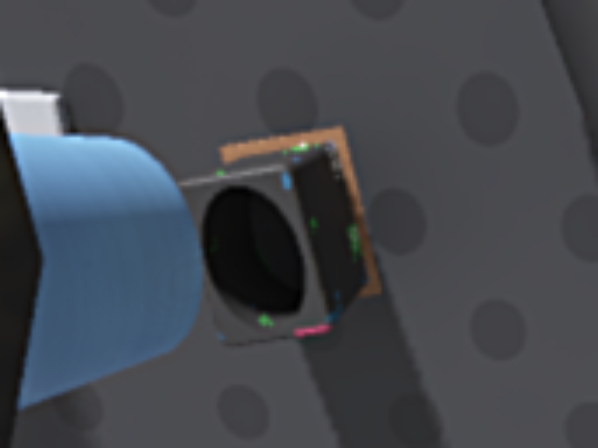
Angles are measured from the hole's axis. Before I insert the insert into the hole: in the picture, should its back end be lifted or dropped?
Dropped
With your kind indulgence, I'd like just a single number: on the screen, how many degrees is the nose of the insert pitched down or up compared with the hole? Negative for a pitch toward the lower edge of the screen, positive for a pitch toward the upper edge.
-6°
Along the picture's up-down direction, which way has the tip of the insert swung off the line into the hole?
Downward
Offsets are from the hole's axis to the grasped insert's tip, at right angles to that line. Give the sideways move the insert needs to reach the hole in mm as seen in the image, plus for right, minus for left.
-4 mm
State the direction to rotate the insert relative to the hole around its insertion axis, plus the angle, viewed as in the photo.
counterclockwise, 8°
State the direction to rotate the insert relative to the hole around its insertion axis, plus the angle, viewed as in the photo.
counterclockwise, 8°
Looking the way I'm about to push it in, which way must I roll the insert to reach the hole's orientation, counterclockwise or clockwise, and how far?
Counterclockwise, 8°.
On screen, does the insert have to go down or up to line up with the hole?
Down
